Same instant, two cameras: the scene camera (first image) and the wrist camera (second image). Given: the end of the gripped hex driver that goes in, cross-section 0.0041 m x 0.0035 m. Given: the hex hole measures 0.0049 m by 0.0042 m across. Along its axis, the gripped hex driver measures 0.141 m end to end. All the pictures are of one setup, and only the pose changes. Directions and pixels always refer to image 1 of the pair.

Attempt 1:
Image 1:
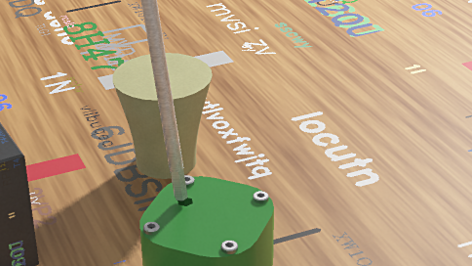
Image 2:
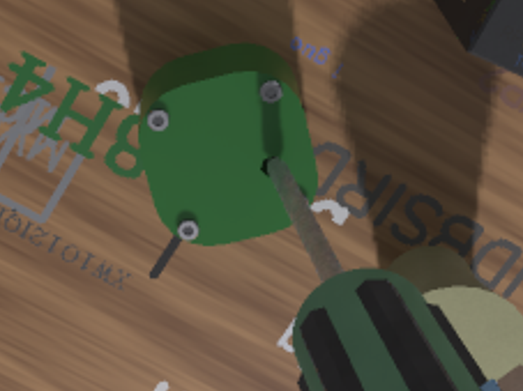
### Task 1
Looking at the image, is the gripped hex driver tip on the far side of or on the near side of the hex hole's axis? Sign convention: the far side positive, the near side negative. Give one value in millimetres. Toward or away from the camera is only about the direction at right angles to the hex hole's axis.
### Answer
0

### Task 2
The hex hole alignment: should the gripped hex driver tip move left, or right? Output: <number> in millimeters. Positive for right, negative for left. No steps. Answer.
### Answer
1

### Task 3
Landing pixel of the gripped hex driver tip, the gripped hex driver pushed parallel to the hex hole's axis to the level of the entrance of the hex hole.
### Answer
[181, 202]

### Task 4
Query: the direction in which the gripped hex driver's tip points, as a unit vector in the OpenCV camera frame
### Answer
[0.16, 0.86, 0.49]

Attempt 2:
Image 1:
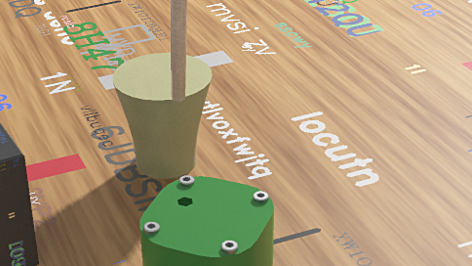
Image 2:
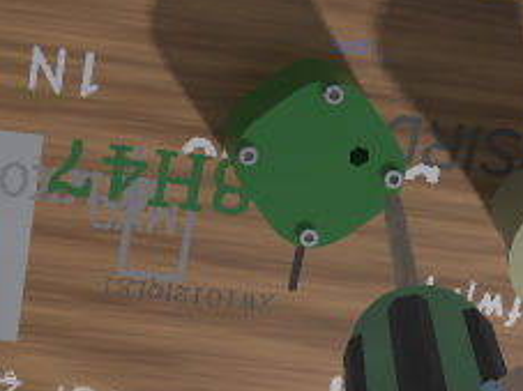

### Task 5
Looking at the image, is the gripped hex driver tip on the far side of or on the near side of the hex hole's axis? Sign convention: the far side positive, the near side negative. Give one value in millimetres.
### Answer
-1

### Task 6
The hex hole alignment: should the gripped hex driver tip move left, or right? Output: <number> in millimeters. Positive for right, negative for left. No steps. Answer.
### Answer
1

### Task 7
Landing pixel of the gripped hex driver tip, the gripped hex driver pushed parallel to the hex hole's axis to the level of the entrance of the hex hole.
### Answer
[182, 204]

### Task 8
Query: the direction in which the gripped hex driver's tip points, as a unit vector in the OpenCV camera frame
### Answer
[0.03, 0.74, 0.67]

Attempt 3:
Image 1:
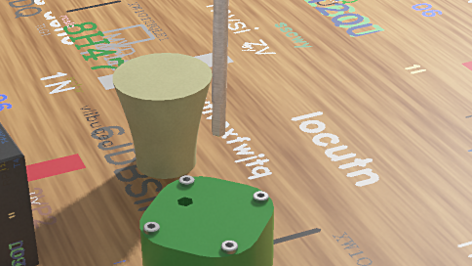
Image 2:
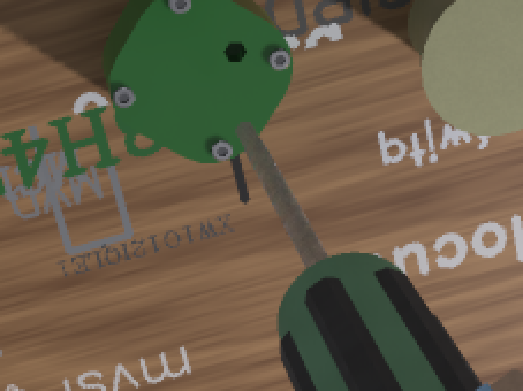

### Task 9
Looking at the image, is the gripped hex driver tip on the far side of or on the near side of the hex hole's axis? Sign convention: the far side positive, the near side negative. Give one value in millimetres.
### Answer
0

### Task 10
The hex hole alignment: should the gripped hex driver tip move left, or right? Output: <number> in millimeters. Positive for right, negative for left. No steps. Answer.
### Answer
-10

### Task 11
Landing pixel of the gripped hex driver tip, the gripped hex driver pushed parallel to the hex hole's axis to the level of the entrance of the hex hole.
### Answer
[219, 201]

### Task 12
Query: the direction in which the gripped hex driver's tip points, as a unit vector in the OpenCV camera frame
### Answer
[0.03, 0.87, 0.49]

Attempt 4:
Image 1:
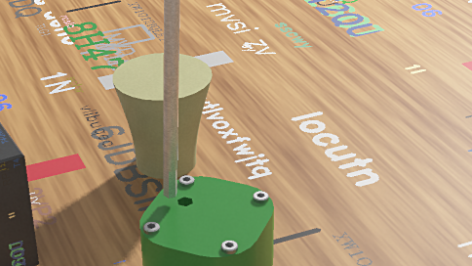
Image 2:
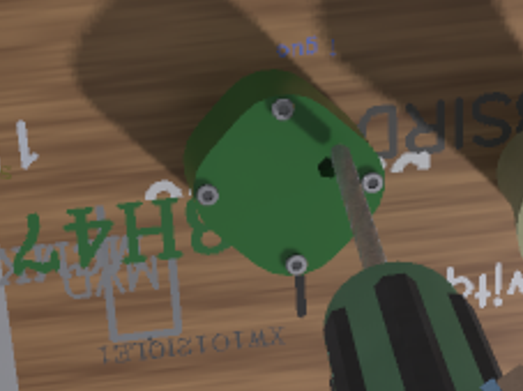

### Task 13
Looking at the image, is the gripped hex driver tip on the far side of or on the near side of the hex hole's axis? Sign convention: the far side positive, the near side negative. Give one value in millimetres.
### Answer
0

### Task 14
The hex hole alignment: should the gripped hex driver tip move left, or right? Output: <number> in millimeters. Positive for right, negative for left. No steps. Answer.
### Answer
4

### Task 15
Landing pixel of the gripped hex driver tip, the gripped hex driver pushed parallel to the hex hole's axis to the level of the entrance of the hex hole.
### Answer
[170, 201]

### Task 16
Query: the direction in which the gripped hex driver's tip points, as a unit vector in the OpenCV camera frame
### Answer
[0.02, 0.81, 0.59]
